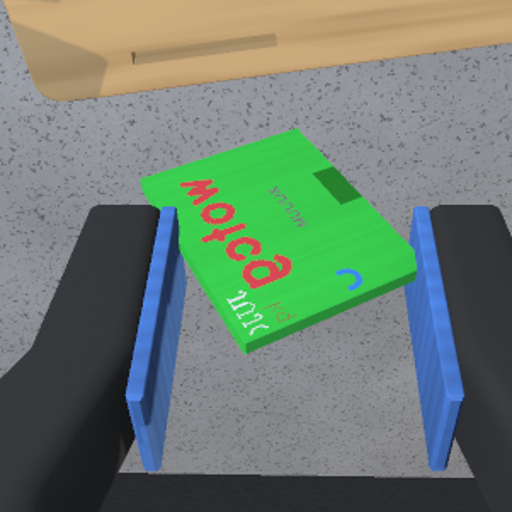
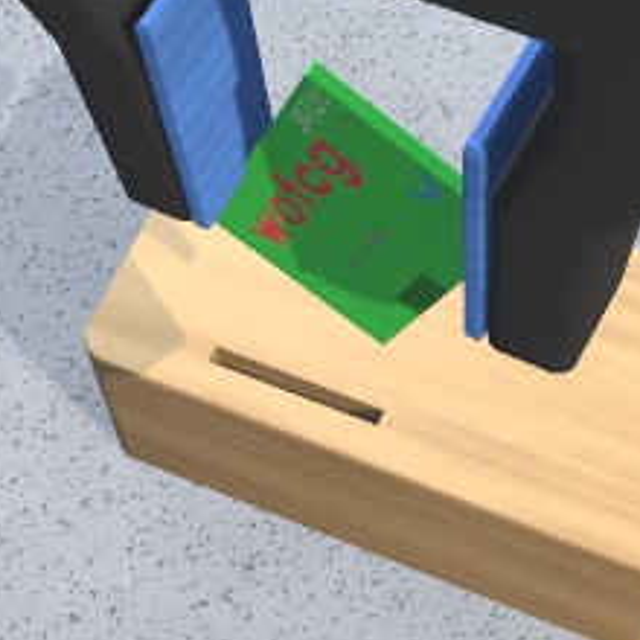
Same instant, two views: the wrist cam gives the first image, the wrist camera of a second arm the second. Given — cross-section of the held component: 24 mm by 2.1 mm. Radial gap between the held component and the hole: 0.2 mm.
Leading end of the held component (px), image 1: (221, 157)
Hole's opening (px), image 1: (204, 49)
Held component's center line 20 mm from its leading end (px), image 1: (289, 243)
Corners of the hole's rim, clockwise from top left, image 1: (130, 52), (275, 33), (277, 46), (133, 65)
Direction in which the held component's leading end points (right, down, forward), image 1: [-0.48, -0.56, 0.67]
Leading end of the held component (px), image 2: (301, 276)
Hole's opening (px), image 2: (295, 385)
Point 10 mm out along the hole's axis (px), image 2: (293, 347)
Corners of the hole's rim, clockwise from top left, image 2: (216, 346), (384, 410), (377, 425), (208, 361)
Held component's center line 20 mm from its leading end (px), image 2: (367, 203)
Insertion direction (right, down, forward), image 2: [0.00, 0.34, 0.94]
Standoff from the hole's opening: 29 mm
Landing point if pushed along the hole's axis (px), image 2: (308, 396)
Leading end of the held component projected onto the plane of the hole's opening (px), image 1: (217, 51)

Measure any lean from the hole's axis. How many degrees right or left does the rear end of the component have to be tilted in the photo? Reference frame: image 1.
23° left.

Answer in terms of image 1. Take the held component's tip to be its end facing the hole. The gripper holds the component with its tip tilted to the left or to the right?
The tip is tilted to the left.

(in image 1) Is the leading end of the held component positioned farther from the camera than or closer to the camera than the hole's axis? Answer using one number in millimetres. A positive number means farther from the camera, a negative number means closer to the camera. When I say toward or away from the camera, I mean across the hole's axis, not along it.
0

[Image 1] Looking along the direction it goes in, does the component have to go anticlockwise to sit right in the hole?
Yes

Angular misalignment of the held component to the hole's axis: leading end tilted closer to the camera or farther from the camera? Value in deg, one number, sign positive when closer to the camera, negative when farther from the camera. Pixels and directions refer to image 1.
-3
